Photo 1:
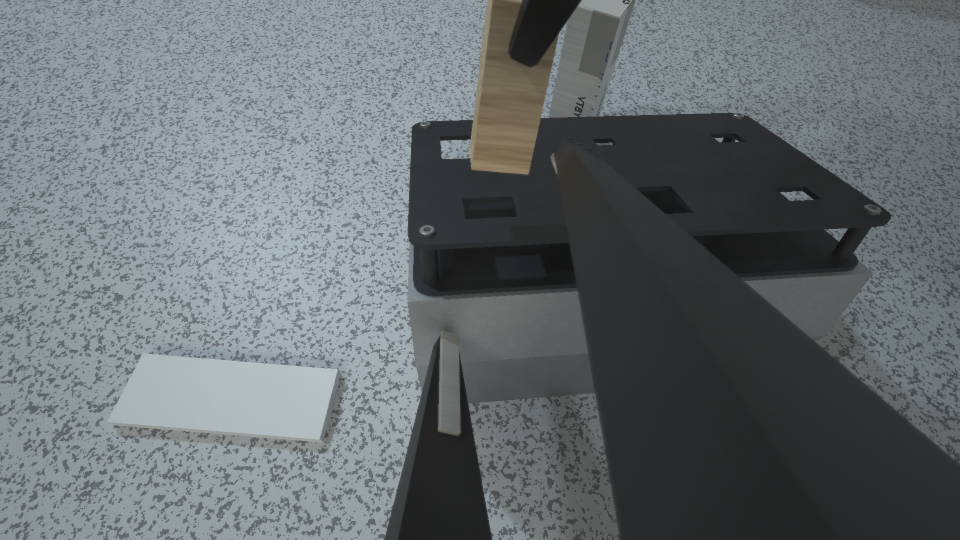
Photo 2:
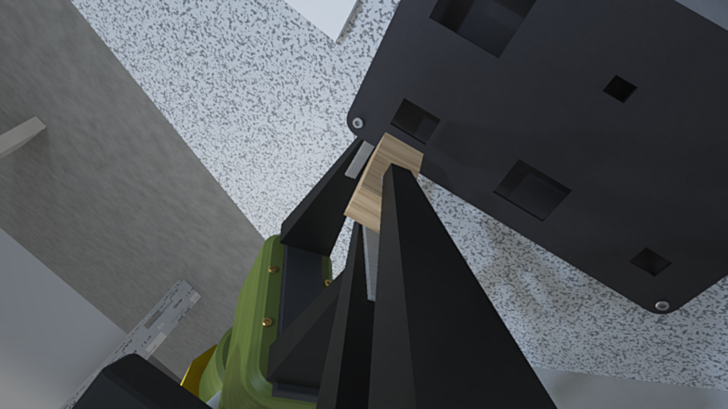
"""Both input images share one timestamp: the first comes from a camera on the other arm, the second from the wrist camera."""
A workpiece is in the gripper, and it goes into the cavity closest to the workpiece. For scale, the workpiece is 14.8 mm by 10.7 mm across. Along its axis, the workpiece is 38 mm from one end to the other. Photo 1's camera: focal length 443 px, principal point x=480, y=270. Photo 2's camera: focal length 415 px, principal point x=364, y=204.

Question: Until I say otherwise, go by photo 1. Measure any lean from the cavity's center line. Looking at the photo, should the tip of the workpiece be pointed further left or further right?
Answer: It should be pointed further right.
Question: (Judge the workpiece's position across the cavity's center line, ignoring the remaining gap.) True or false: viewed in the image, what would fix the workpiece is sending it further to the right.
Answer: False
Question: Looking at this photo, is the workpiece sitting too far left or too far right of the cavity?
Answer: It's sitting too far right.
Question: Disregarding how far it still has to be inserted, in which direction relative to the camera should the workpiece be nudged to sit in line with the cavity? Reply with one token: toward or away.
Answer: away
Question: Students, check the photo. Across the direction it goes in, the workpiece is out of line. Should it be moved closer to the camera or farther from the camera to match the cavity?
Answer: Farther
